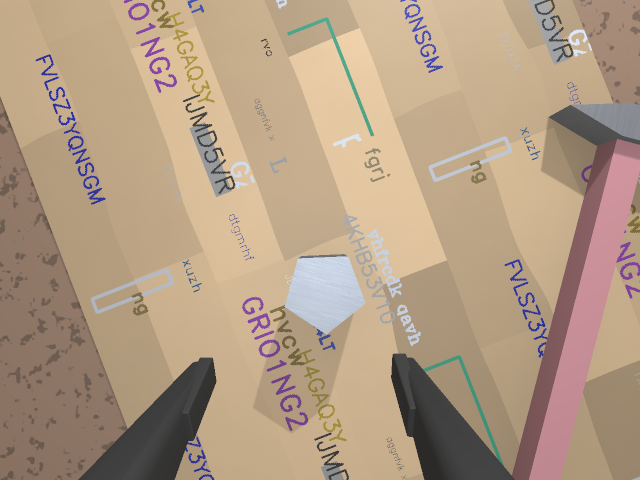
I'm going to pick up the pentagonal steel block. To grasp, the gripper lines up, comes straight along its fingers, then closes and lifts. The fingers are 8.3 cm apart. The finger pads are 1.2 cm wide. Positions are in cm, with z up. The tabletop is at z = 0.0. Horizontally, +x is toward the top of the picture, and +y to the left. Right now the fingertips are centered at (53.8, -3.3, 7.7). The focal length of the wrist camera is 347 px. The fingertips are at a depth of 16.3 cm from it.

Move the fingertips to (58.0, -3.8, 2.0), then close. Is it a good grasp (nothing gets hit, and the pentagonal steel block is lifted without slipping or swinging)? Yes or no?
Yes
